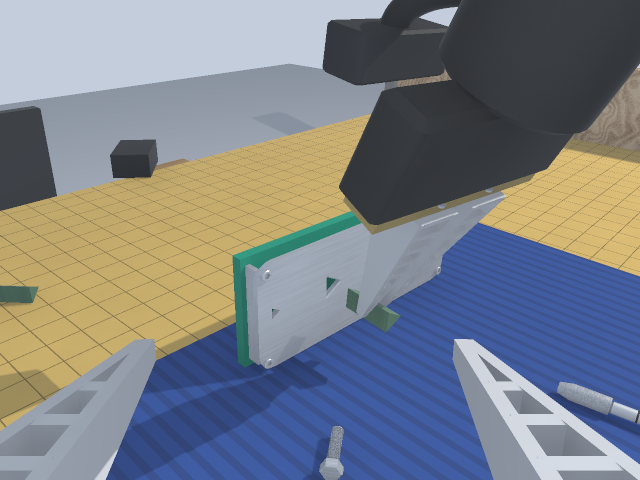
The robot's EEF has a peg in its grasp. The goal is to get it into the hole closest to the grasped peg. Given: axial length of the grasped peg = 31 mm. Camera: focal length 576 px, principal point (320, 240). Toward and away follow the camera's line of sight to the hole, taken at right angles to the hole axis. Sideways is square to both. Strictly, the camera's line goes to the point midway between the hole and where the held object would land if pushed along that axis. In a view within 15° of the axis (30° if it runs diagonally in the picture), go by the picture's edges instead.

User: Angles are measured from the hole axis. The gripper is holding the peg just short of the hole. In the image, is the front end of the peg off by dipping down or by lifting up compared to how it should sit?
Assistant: up
